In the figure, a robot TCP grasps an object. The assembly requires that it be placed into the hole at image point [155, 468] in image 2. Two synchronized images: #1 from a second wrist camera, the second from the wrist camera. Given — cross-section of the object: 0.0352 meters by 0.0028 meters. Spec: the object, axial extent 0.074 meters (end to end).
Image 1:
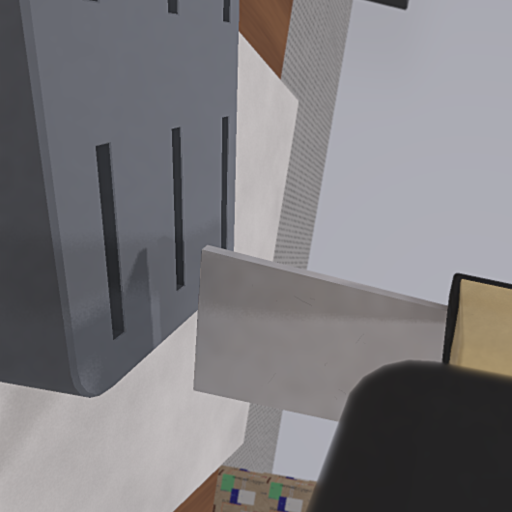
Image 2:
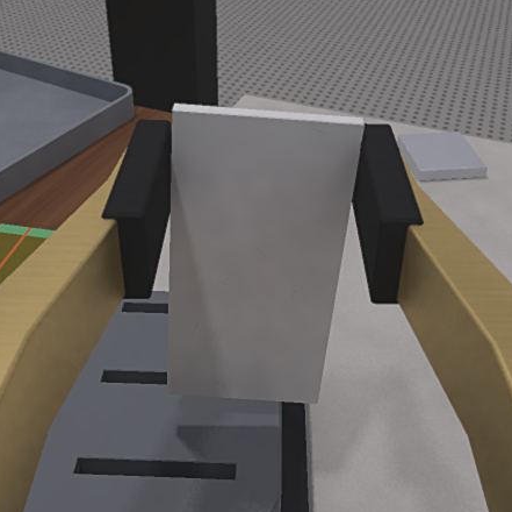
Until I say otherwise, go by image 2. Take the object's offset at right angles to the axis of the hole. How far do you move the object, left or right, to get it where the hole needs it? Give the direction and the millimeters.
21 mm left
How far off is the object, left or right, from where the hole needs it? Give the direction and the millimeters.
21 mm right
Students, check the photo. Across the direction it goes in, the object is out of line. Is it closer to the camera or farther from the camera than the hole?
Farther
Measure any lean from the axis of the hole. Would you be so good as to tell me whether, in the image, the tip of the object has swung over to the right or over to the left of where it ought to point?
It has swung 4° over to the left.
